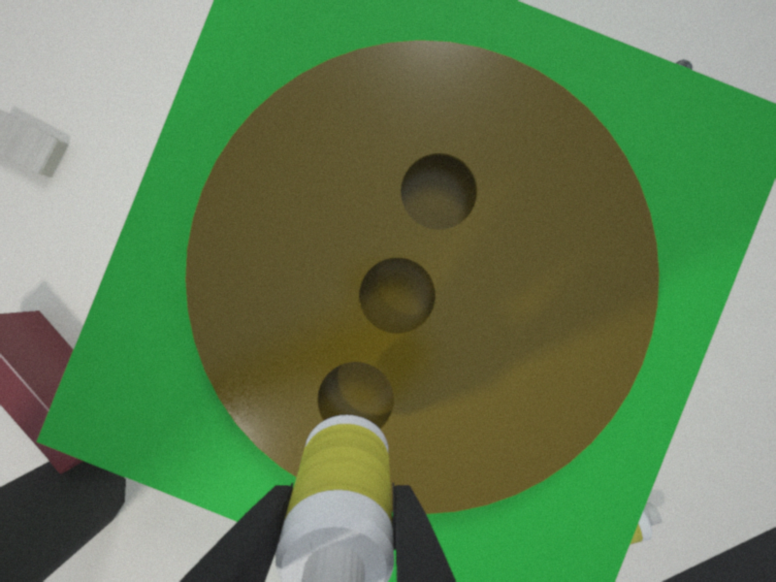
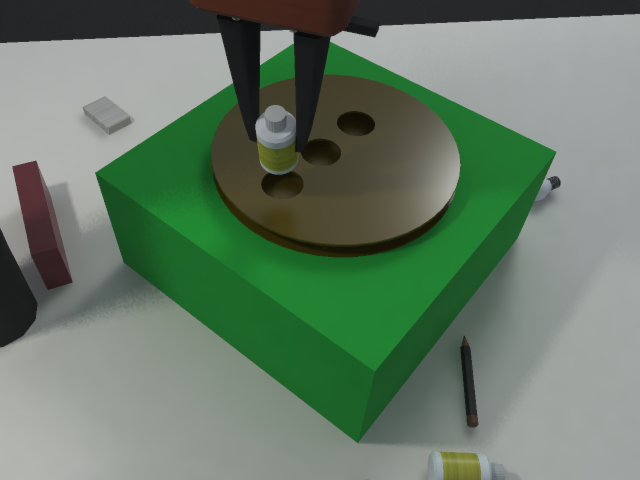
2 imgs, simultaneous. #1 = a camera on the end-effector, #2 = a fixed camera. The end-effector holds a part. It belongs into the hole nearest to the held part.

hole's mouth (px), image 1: [355, 400]
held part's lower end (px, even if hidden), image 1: [347, 448]
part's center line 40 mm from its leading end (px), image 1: [335, 556]
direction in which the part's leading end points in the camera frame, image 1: [-0.03, -0.23, 0.97]
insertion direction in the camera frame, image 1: [0.00, 0.00, 1.00]
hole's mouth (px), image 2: [282, 183]
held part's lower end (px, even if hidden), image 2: [279, 159]
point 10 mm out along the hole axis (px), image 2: [282, 174]
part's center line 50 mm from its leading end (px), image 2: [275, 118]
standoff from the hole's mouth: 32.1 mm
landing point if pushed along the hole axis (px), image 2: [279, 189]
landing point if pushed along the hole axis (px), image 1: [355, 415]

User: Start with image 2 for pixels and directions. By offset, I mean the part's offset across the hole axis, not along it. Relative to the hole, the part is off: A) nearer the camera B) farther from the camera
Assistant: A

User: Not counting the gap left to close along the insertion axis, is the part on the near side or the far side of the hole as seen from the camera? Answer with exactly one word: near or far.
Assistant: near

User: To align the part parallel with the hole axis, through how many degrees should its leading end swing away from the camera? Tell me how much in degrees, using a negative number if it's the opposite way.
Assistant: -13.1

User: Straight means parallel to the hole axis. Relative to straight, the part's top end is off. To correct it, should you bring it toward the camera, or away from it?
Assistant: away

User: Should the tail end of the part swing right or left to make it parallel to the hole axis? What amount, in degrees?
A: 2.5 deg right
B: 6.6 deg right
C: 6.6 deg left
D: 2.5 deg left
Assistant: A

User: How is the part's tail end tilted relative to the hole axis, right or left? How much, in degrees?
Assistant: left, 2.5 deg
